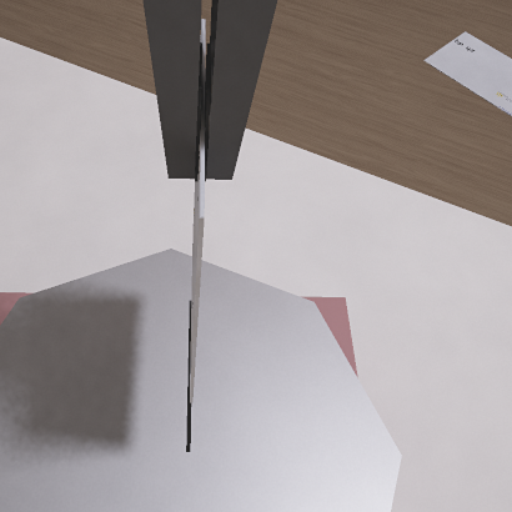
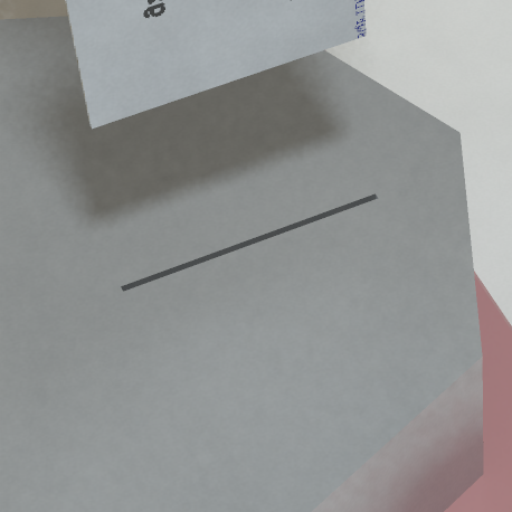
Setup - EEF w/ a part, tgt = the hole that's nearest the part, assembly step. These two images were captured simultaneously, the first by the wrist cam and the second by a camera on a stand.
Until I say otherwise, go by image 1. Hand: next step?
It's lined up and straight, so slide it straight in.
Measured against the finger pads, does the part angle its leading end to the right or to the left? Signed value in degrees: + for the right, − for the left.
0
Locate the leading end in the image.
(192, 311)
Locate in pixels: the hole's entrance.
(189, 370)
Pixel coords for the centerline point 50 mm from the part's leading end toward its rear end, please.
(197, 212)
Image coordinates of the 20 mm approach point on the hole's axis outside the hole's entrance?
(191, 345)
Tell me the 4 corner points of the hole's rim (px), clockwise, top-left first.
(189, 302), (193, 302), (190, 449), (186, 449)
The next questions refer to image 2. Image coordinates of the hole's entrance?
(251, 241)
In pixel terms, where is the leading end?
(231, 80)
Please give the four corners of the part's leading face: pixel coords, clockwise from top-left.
(97, 124), (357, 35), (359, 38), (99, 127)
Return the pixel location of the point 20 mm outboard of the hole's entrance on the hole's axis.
(242, 171)
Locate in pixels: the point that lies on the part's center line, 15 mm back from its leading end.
(223, 19)
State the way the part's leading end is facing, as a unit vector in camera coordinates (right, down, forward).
[-0.01, 0.65, 0.76]
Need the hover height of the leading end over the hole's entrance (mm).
43.8 mm
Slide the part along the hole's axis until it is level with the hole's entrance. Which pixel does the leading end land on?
(251, 241)
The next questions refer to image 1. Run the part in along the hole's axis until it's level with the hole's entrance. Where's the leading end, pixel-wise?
(190, 370)
